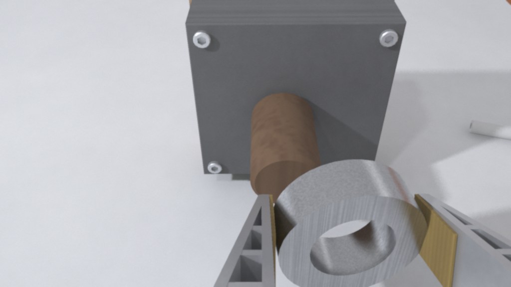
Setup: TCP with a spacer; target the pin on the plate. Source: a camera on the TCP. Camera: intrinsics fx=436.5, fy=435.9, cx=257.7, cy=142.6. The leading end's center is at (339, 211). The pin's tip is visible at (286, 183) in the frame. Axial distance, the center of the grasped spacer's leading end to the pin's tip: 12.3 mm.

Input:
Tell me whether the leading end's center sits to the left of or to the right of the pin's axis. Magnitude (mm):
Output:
16 mm right

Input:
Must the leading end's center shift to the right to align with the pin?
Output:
No

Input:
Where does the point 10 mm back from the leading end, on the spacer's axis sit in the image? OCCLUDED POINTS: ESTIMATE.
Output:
(348, 235)

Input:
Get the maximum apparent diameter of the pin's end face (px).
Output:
64

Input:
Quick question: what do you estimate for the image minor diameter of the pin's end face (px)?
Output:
44

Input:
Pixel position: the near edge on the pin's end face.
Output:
(282, 160)

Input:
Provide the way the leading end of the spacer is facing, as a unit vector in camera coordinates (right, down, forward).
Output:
[-0.12, -0.62, 0.77]

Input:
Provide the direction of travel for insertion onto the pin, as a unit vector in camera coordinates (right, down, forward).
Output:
[0.00, -0.65, 0.76]

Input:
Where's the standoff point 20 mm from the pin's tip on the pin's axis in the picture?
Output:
(289, 231)

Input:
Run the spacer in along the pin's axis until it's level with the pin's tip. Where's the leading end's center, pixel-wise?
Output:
(334, 183)

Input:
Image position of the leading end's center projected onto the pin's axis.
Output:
(288, 211)

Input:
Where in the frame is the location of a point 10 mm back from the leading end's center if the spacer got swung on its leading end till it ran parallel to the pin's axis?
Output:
(344, 236)
